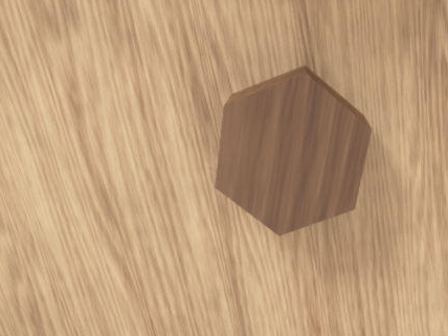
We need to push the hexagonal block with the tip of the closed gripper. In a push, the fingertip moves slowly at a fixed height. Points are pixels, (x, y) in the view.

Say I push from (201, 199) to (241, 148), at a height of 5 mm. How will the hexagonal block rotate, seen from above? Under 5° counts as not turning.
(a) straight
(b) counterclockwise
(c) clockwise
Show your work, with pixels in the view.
In the view, it goes mostly up.
The center of mass is at (292, 150). Projected to the push's height, it's at (292, 144).
The push's line passes left of the center of mass.
Pushing up, left of the center of mass, turns it clockwise.
Answer: c
